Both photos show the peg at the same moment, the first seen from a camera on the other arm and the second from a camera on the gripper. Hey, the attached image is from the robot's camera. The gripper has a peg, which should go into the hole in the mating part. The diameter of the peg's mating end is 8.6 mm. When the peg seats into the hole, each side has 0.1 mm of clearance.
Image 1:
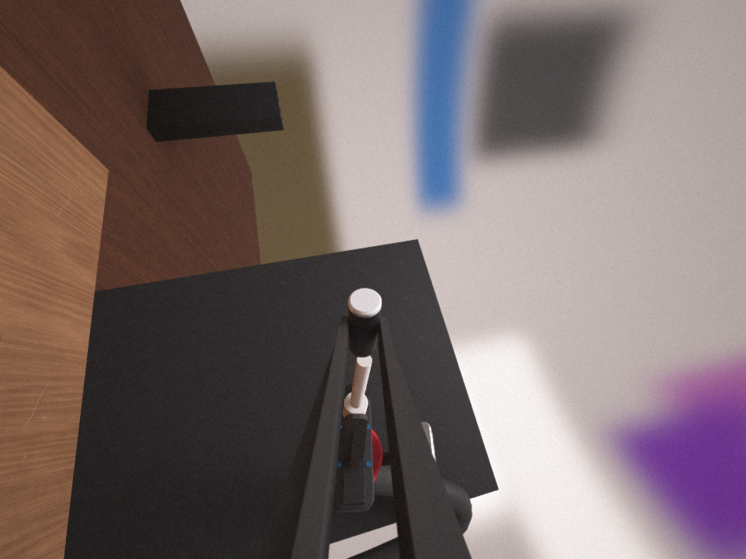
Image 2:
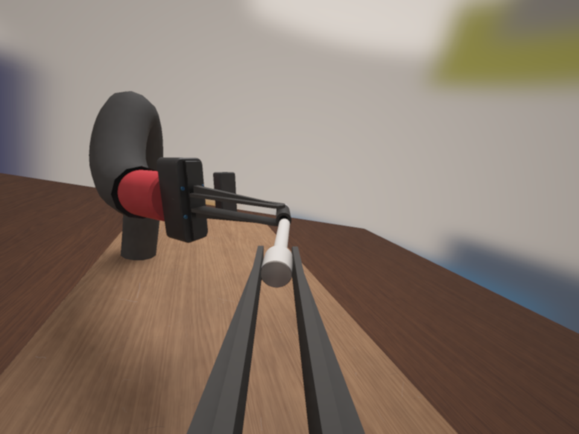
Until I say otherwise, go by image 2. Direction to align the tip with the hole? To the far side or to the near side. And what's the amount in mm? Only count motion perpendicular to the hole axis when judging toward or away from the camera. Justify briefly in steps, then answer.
Image 2: tip at (284, 224), hole at (283, 220)
Image 1: tip at (364, 359), hole at (362, 345)
Let g be the gap along the axis, d the offset away from image 2's camera, and s the offset to the right in image 2
s ≈ 0.3 mm
In image 2 it looks 3.1 mm out along the axis: 0.29 g + 0.96 d = 3.1
In image 1 it looks 8.1 mm out along the axis: 0.49 g - 0.04 d - 0.87 s = 8.1
Solving: g = 16.9 mm, d = -1.9 mm
Answer: 1.9 mm to the far side

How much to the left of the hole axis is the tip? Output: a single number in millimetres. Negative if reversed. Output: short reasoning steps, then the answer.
Tip at (284, 224), hole at (283, 220)
Gap along the axis ≈ 17.0 mm
Pushed straight in, it lands at (283, 218)
Its miss has a component of 0.4 px right
Scale that way ≈ 1.12 px/mm
Offset = 0.4 / 1.12 = 0.4 mm
Answer: -0.4

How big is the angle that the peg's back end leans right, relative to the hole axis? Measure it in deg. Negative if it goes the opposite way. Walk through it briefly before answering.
Tip at (284, 224)
50 mm back along its center line: (279, 253)
If it were straight, that would be at (286, 249)
The difference has a component of 7.7 px left
At about 1.66 px/mm, that's 7.7 / 1.66 = 4.6 mm
Its back end leans asin(4.6 / 50) = 5° that way, so its tip points right
Answer: -5

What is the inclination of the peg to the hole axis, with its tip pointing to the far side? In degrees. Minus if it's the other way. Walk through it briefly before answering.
Tip at (284, 224)
50 mm back along its center line: (279, 253)
If it were straight, that would be at (286, 249)
The difference has a component of 4.5 px to the far side
At about 1.52 px/mm, that's 4.5 / 1.52 = 3.0 mm
Its back end leans asin(3.0 / 50) = 3° that way, so its tip points to the near side
Answer: -3
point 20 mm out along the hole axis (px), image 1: (361, 362)
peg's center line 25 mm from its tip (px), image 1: (360, 381)
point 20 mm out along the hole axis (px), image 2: (284, 227)
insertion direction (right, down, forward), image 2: [-0.04, -0.29, 0.96]
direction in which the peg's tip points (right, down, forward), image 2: [0.05, -0.35, 0.94]
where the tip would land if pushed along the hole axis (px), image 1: (365, 344)
